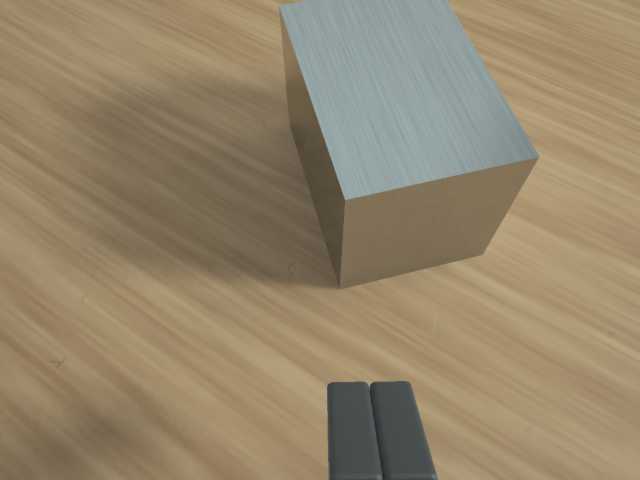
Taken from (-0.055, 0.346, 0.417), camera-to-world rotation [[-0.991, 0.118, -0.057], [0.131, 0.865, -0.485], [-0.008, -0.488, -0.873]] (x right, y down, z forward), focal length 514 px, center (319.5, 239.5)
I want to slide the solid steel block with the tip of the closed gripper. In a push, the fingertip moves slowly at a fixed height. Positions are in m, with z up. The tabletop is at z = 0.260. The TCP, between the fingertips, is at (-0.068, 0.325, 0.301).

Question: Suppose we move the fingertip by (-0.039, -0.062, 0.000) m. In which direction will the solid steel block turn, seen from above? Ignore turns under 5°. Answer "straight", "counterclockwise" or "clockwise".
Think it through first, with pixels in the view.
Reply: The push goes from (368, 405) to (467, 162).
In the view, it goes mostly up.
The center of mass is at (386, 136). Projected to the push's height, it's at (390, 106).
The push's line passes right of the center of mass.
Pushing up, right of the center of mass, turns it counterclockwise.
Answer: counterclockwise

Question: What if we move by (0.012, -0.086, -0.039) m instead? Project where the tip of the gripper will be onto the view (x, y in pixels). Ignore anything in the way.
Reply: (287, 190)

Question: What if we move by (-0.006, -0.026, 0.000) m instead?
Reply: (374, 293)

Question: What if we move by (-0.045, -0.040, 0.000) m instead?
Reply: (509, 224)
